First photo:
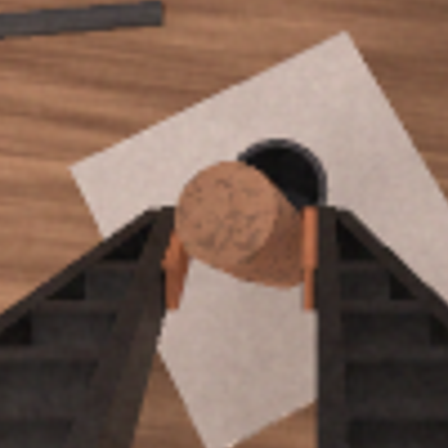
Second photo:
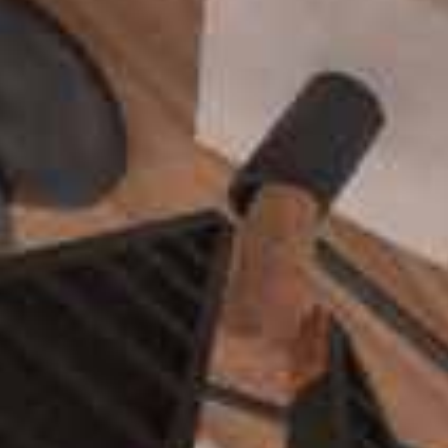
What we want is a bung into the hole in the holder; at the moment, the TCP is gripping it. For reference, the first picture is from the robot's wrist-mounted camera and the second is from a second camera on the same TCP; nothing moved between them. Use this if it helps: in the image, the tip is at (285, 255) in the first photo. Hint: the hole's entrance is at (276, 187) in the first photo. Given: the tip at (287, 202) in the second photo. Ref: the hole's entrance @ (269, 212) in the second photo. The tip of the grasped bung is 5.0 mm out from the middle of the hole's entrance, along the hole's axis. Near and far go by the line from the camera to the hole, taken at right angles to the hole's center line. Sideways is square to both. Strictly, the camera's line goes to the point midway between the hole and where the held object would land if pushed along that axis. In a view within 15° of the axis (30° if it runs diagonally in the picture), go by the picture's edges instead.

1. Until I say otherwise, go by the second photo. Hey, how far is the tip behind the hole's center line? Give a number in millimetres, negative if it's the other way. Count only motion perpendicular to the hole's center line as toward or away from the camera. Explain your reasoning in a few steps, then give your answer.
The second photo: tip at (287, 202), hole at (269, 212)
The first photo: tip at (285, 255), hole at (276, 187)
Let g be the gap along the axis, d the offset away from the second photo's camera, and s the offset to the right in the second photo
s ≈ 1.6 mm
In the second photo it looks -3.1 mm out along the axis: 0.83 g + 0.56 d = -3.1
In the first photo it looks -11.1 mm out along the axis: 0.28 g + 0.95 d - 0.12 s = -11.1
Solving: g = 5.0 mm, d = -13.0 mm
=> -13.0
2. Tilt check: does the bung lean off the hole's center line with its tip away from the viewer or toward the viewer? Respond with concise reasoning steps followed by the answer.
If it were straight, the bung would be seen about 55° from end-on
It's seen about 61° from end-on
Its rear end leans 61 - 55 = 6° away from the viewer, so its tip points toward the viewer
=> toward
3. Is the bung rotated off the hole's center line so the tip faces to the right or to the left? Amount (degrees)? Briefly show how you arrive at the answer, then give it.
Tip at (287, 202)
20 mm back along its center line: (255, 311)
If it were straight, that would be at (226, 291)
The difference has a component of 35.7 px to the right
At about 6.53 px/mm, that's 35.7 / 6.53 = 5.5 mm
Its rear end leans asin(5.5 / 20) = 16° that way, so its tip points to the left
=> 16° left
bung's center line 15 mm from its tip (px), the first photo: (253, 233)
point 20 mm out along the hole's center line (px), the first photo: (272, 150)
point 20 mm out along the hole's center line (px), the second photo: (211, 294)
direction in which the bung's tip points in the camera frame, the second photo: [0.23, -0.86, 0.46]
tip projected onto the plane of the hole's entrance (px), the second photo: (301, 182)
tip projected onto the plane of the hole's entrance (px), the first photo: (286, 262)
